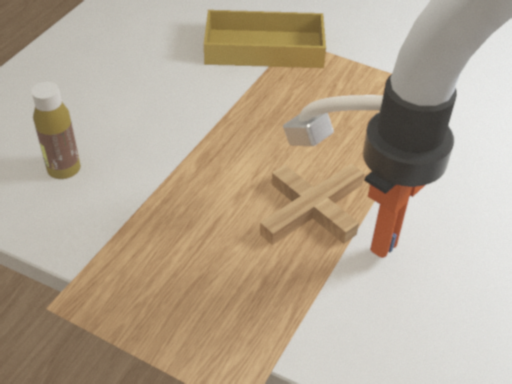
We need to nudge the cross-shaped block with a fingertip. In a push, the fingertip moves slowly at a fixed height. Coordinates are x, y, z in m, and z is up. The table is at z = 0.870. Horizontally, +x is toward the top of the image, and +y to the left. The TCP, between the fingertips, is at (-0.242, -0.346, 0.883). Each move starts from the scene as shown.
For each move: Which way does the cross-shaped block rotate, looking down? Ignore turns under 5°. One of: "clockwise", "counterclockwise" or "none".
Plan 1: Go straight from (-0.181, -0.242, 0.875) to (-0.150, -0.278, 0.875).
clockwise
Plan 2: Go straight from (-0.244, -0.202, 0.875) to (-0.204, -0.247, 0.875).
none
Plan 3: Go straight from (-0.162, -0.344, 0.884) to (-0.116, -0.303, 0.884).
counterclockwise
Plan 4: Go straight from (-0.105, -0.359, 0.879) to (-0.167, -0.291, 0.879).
none
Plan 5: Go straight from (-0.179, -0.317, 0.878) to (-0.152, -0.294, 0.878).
counterclockwise
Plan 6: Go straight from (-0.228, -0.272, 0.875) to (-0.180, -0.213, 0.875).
clockwise
